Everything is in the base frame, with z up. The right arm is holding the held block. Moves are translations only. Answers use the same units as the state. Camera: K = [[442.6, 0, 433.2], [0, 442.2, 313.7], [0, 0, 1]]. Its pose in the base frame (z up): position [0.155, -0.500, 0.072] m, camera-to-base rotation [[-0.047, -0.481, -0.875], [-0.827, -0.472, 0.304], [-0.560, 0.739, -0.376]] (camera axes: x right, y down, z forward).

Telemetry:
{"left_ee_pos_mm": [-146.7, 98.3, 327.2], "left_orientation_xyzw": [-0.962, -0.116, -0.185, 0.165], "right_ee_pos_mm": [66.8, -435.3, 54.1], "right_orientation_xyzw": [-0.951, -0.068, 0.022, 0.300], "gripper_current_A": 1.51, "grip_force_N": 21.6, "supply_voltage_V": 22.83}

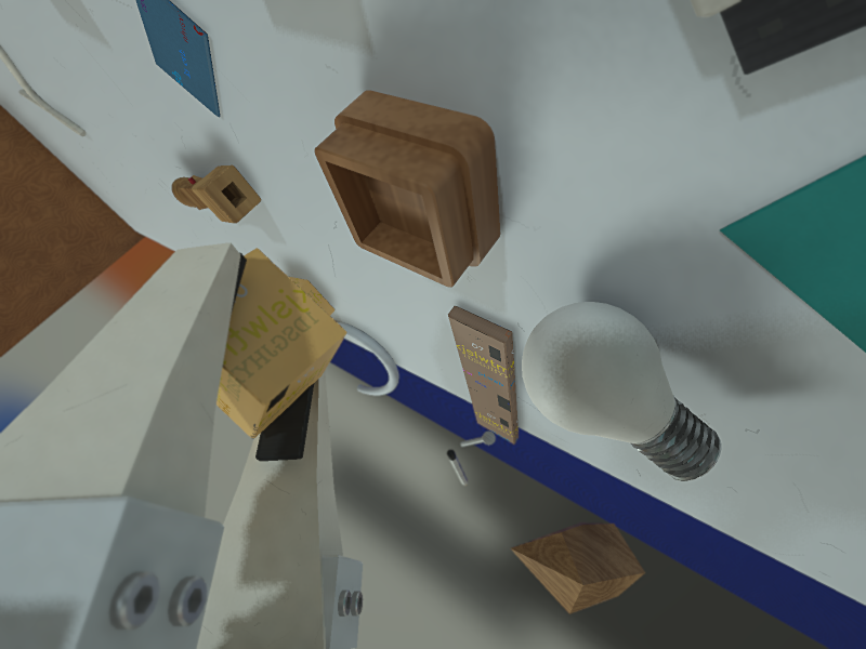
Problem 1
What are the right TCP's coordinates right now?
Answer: [66.8, -435.3, 54.1]
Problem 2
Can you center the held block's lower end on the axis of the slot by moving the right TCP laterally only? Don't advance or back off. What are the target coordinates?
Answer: [74.1, -441.5, 54.1]
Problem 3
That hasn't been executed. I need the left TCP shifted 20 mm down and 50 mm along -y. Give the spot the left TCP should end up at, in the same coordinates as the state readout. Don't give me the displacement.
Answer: [-146.7, 48.3, 307.2]
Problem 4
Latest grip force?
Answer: 21.6 N
